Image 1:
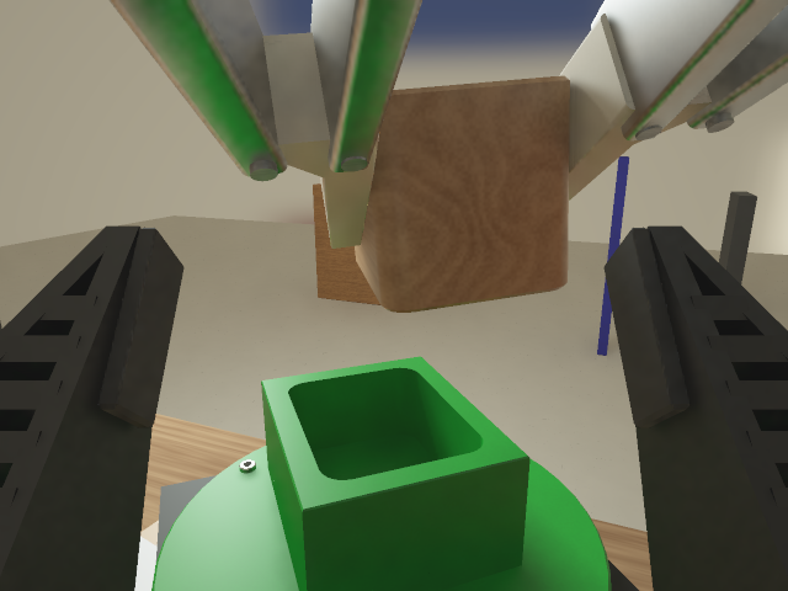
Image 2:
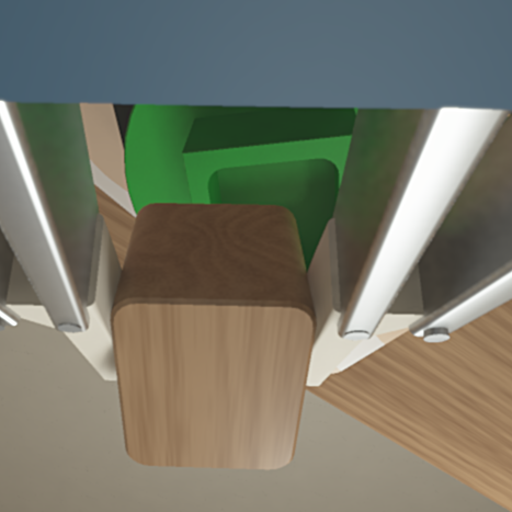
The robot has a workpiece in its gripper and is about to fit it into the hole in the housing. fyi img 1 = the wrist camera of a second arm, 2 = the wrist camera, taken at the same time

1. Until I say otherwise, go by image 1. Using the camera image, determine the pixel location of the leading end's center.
[448, 271]

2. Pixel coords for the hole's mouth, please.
[377, 413]

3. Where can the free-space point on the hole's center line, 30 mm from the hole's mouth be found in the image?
[375, 318]

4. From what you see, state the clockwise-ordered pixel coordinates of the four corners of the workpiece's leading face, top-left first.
[357, 259], [487, 241], [572, 288], [389, 315]

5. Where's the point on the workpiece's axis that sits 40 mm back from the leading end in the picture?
[439, 117]

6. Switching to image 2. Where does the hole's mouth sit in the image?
[276, 236]

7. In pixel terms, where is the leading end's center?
[213, 287]

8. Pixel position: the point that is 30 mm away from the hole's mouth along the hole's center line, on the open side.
[275, 282]

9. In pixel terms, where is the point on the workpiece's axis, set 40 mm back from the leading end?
[211, 379]

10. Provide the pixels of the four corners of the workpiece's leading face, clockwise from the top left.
[137, 203], [294, 207], [276, 356], [148, 352]

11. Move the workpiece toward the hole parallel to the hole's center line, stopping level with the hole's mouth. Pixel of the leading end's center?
[226, 217]

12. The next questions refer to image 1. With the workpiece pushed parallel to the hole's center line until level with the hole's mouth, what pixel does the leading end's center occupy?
[444, 417]

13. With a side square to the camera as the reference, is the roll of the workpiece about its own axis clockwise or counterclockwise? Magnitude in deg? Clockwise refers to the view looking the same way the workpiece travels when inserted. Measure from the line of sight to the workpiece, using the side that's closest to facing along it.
counterclockwise, 16°

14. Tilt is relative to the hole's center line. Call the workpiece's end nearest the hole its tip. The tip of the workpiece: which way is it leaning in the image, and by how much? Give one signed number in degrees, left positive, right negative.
-5°

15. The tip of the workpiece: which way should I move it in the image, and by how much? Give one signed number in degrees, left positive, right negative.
5°

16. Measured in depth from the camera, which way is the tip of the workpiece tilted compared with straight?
Away from the camera

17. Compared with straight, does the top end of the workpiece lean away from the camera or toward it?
toward

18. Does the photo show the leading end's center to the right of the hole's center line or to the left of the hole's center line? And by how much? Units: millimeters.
right, 20.1 mm

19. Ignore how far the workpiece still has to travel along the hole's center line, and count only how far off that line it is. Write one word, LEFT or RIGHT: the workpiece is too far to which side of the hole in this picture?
RIGHT

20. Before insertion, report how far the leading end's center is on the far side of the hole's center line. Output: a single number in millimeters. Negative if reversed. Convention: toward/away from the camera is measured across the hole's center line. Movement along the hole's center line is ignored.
-2.2

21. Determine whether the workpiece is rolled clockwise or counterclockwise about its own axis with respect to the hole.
clockwise
